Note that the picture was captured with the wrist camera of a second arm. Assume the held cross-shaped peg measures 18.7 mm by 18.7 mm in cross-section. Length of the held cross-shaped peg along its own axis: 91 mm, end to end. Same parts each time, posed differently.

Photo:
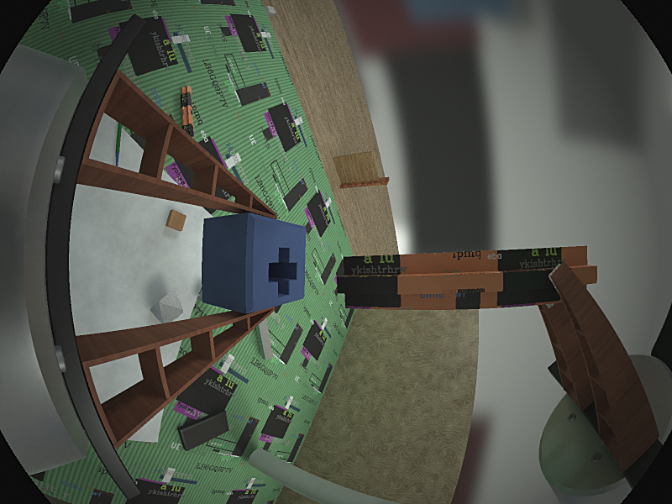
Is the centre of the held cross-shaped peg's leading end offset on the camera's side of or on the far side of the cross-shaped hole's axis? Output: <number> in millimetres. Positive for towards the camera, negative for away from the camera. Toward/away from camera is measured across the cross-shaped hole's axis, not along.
+2.9

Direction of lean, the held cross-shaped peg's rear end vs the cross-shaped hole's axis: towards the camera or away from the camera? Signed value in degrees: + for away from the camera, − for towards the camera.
-1

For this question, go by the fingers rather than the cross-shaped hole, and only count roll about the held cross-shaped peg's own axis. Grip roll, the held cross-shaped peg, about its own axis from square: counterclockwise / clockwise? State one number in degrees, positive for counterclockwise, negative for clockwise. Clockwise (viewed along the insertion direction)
0
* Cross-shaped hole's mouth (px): (284, 271)

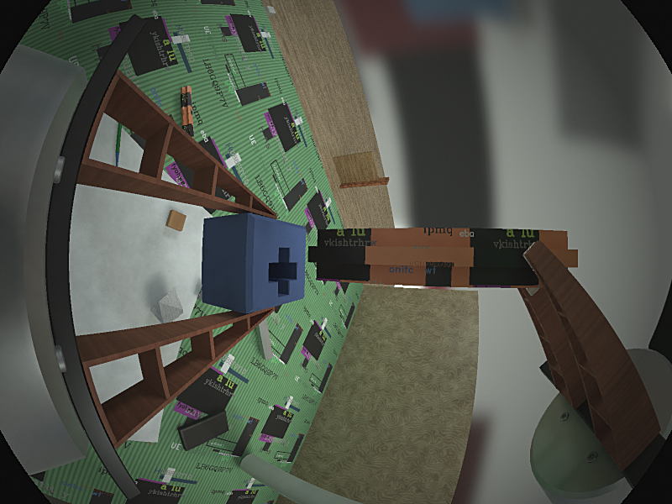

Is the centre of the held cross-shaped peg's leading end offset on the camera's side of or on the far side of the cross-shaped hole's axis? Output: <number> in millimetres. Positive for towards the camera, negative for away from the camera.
+5.5

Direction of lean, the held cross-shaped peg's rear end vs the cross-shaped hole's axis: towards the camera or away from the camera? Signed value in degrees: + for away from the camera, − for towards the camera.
0

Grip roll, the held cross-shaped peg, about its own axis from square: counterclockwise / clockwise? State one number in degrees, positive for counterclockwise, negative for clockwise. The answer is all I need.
0
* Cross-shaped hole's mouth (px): (284, 271)

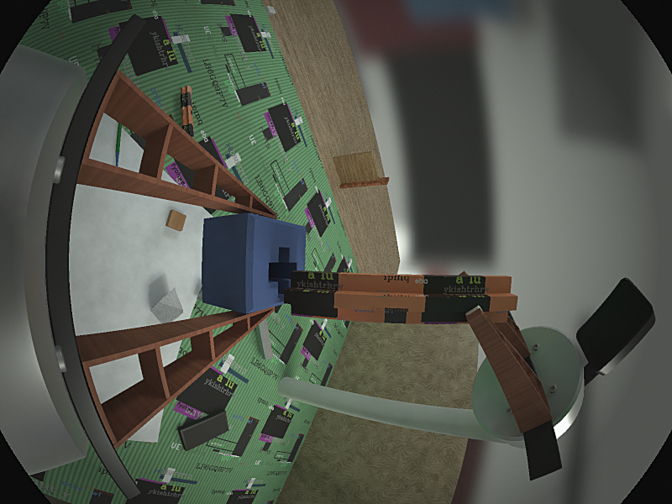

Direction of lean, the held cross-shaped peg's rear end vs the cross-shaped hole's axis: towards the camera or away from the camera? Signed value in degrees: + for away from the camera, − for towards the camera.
+10

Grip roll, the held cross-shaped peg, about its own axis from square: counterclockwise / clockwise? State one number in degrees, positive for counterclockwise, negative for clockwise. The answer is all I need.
-27
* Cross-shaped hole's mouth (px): (284, 271)

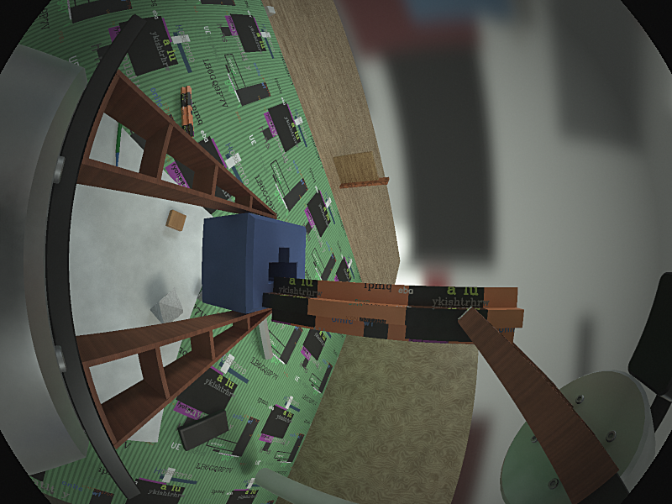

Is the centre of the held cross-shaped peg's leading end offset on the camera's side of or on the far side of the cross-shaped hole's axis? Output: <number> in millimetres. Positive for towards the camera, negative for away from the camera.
+4.2

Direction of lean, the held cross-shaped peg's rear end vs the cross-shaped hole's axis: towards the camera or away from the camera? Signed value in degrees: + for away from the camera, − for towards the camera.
+1

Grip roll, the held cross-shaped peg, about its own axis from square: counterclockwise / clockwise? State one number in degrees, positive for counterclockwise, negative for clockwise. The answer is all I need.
-6
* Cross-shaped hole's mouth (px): (284, 271)

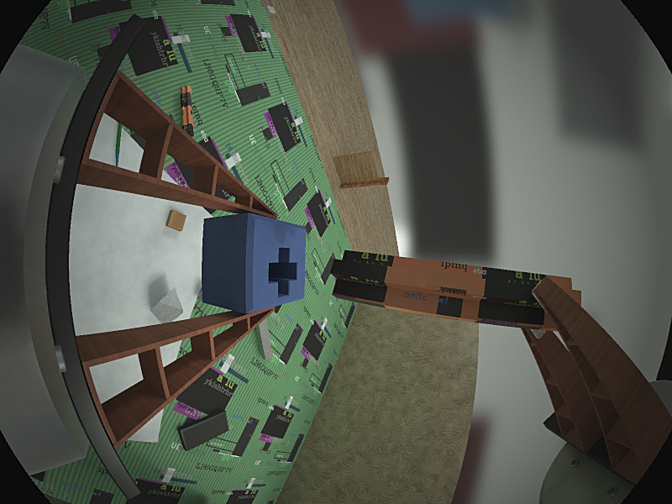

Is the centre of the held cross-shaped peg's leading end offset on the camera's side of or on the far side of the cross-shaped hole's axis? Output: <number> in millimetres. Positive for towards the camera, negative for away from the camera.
-2.3

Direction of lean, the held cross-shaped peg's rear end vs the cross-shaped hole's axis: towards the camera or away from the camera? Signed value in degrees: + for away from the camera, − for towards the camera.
-3

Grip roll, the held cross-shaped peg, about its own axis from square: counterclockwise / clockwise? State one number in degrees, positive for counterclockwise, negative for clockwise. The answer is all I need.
-3
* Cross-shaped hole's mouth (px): (284, 271)

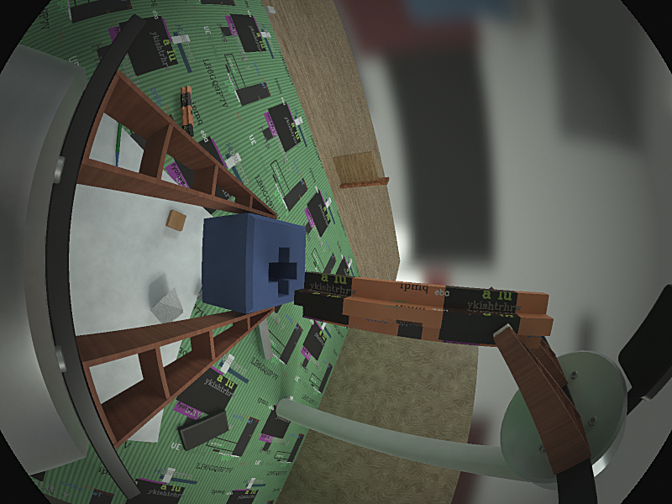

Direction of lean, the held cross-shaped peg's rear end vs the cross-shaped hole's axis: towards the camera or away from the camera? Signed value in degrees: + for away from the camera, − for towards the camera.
-2

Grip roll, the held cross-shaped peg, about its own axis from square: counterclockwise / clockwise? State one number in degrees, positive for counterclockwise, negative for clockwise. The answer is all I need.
-21
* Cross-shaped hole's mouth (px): (284, 271)

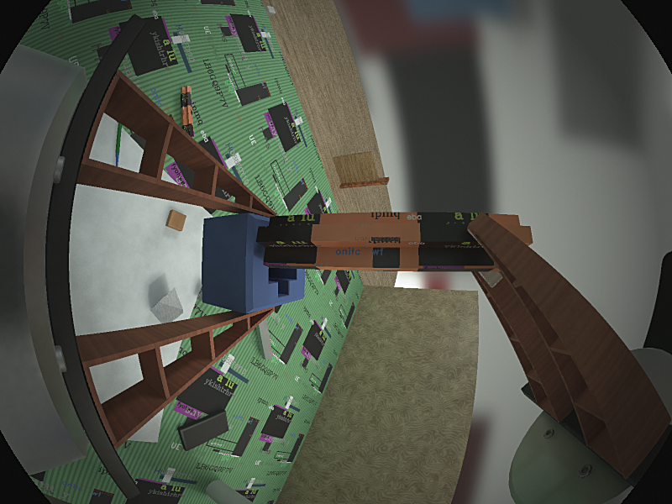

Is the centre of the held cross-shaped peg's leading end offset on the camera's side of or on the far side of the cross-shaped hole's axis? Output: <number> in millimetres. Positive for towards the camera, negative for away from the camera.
+14.8

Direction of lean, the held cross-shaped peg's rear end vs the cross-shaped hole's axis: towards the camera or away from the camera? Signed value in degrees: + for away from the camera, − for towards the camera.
+8

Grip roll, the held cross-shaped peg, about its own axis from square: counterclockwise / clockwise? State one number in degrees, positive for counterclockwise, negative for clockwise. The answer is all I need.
0
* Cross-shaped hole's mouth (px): (284, 271)
